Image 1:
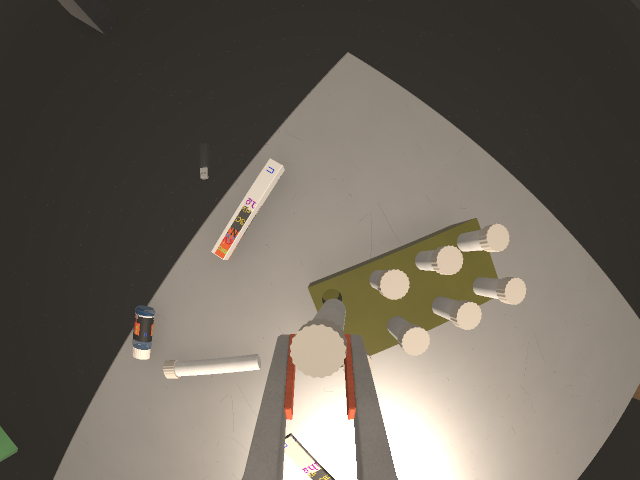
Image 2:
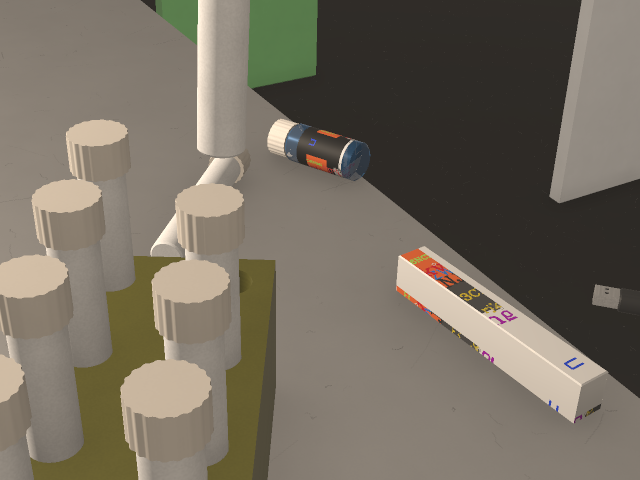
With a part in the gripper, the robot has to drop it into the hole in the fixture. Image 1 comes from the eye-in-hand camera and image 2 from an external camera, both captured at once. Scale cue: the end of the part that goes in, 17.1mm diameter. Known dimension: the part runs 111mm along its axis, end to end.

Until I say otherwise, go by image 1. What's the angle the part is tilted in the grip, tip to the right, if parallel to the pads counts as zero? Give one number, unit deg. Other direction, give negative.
5

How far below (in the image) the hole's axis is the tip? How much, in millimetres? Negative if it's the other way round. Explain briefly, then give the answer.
Tip at (333, 310), hole at (332, 299)
Gap along the axis ≈ 55.4 mm
Pushed straight in, it lands at (331, 301)
Its miss has a component of 2.2 px toward the bottom of the picture
Scale that way ≈ 1.14 px/mm
Offset = 2.2 / 1.14 = 1.9 mm
So: 1.9

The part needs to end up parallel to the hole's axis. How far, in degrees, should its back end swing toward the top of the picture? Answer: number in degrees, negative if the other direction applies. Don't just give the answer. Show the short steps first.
Tip at (333, 310)
50 mm back along its center line: (328, 323)
If it were straight, that would be at (337, 323)
The difference has a component of 0.5 px toward the top of the picture
At about 1.76 px/mm, that's 0.5 / 1.76 = 0.3 mm
Its back end leans asin(0.3 / 50) = 0° that way
So: 0
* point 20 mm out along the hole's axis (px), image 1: (332, 301)
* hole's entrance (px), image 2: (229, 281)
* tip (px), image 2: (221, 149)
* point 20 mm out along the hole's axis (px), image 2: (227, 237)
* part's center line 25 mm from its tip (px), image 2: (222, 81)
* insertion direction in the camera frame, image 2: [-0.02, 0.85, 0.53]
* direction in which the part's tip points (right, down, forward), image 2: [-0.06, 0.89, 0.46]
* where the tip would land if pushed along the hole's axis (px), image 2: (225, 279)
